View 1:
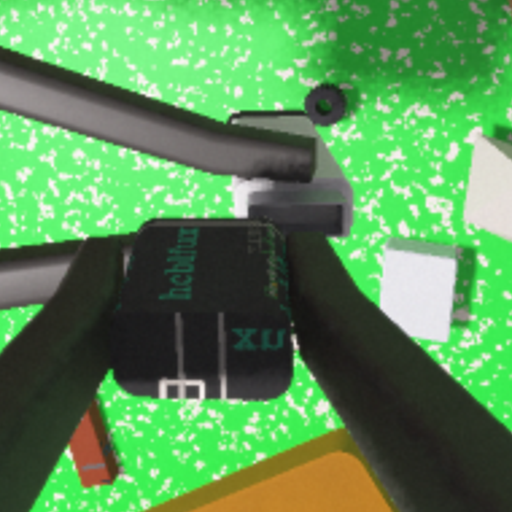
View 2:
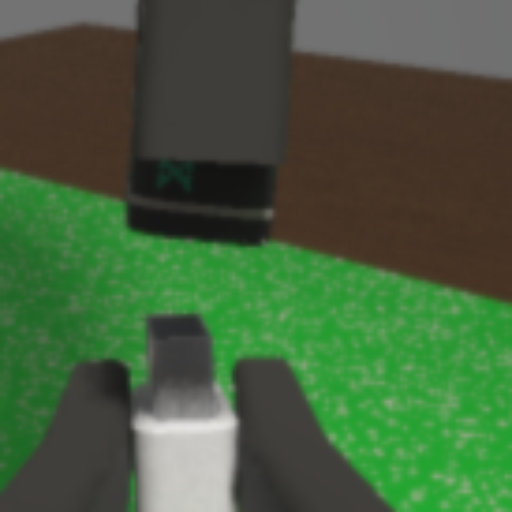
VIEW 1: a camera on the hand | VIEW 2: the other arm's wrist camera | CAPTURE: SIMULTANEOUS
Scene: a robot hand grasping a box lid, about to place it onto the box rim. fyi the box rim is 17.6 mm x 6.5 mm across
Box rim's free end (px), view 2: (176, 326)
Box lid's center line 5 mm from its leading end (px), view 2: (197, 173)
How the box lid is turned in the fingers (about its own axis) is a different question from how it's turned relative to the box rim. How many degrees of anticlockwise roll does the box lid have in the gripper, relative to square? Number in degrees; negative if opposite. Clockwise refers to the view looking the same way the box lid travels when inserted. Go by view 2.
0
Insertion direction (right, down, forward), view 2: [0.05, 1.00, -0.01]
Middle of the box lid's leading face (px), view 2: (192, 224)
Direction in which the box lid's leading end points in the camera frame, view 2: [-0.10, 0.99, 0.04]
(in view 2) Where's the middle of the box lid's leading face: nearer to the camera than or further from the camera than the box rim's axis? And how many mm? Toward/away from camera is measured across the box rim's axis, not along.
15.6 mm nearer
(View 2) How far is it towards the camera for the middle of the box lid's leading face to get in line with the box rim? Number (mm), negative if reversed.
-15.6
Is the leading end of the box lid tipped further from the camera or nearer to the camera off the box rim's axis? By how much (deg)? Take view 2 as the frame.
2° further
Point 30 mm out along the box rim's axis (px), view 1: (320, 283)
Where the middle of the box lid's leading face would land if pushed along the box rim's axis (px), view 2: (198, 352)
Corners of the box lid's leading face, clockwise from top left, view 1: (134, 215), (284, 215), (285, 289), (139, 287)
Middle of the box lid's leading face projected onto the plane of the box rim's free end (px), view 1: (210, 229)
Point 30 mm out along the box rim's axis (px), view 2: (164, 53)
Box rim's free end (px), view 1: (299, 221)
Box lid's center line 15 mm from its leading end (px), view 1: (205, 300)
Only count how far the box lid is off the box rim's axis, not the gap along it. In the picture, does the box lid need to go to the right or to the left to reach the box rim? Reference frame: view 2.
It needs to go to the left.
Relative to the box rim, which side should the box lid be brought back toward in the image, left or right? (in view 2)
Left
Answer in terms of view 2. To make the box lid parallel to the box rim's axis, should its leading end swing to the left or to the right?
Right
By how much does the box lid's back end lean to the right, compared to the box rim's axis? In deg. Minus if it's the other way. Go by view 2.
9
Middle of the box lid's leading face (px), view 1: (209, 252)
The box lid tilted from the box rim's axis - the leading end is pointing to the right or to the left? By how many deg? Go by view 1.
4° right
